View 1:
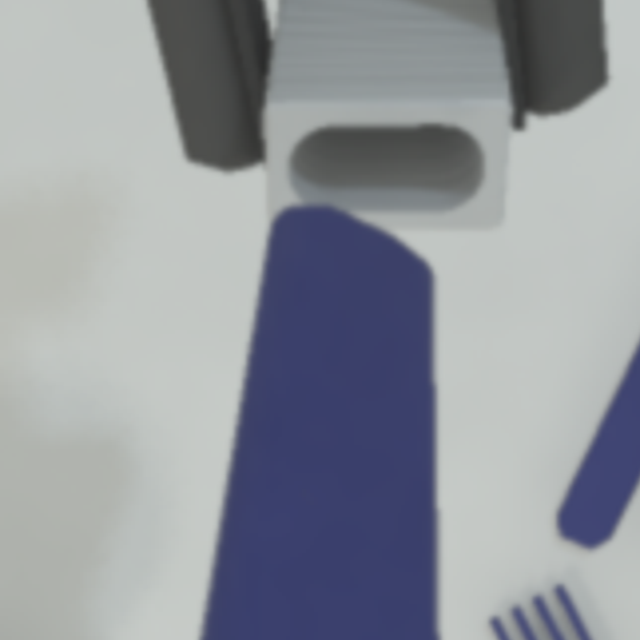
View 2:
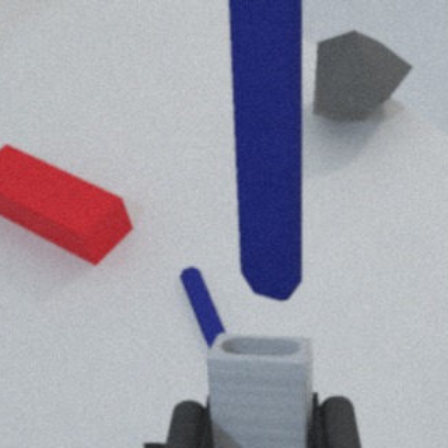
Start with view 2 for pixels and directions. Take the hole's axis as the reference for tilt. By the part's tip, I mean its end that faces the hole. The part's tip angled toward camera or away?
away
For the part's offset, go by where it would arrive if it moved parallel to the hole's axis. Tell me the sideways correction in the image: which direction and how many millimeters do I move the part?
Left, 2.6 mm
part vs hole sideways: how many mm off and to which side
2.6 mm, right
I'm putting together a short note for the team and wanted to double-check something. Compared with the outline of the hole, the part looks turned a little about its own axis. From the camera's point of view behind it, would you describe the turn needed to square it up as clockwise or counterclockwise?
Counterclockwise
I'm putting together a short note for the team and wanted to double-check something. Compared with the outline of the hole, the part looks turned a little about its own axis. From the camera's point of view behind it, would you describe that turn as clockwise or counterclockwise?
Clockwise
